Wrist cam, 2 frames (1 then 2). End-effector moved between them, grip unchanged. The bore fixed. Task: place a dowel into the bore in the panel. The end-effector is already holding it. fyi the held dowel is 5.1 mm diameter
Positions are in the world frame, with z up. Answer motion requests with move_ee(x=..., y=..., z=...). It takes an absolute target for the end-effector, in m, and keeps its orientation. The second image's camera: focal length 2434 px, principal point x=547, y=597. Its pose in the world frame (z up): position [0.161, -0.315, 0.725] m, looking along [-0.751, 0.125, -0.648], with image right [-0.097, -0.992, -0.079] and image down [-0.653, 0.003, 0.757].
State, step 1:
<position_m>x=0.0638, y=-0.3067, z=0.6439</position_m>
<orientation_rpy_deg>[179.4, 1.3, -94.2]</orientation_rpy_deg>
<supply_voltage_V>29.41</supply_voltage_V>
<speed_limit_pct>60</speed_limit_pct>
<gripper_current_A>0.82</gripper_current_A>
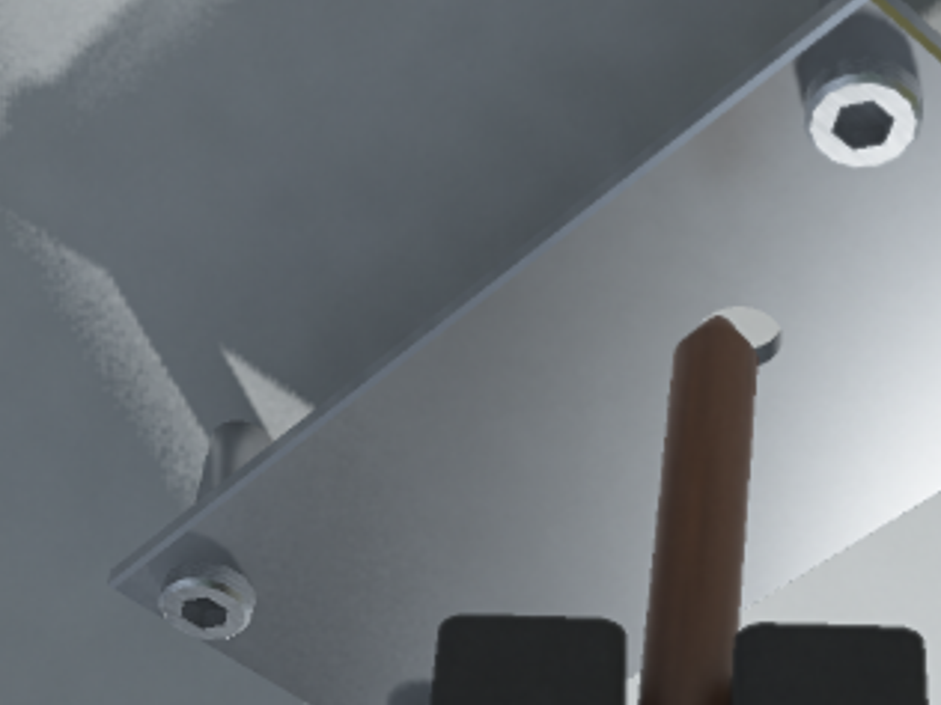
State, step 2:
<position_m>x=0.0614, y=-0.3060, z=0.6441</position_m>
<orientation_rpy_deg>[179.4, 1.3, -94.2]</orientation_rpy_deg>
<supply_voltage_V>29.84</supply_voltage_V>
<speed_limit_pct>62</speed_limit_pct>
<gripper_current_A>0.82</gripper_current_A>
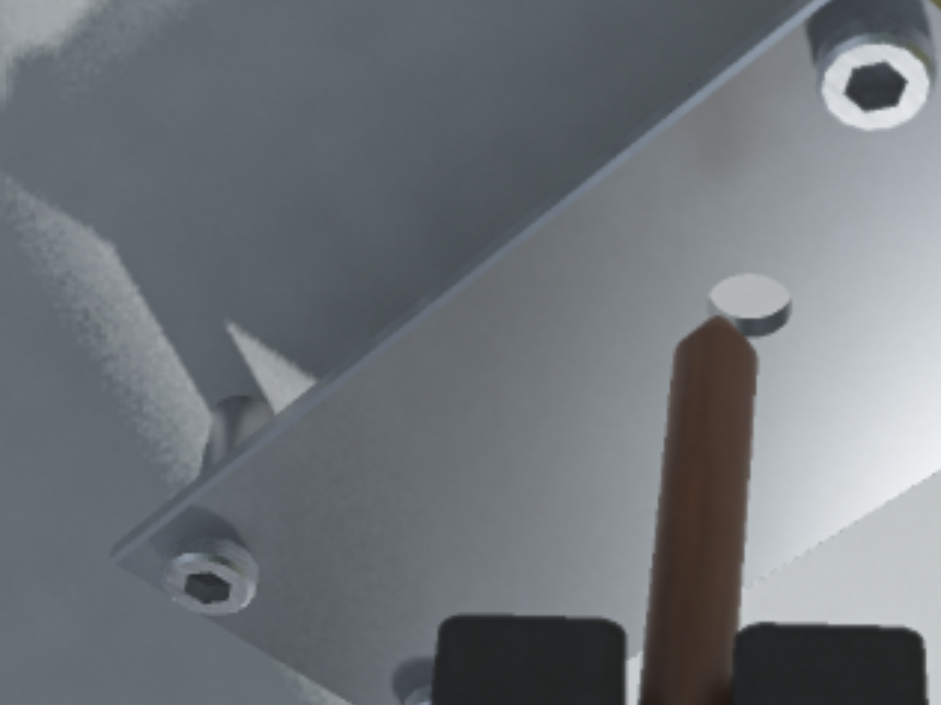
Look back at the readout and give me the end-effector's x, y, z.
x=0.0614, y=-0.3060, z=0.6441
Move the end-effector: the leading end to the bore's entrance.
move_ee(x=0.0563, y=-0.3075, z=0.6370)
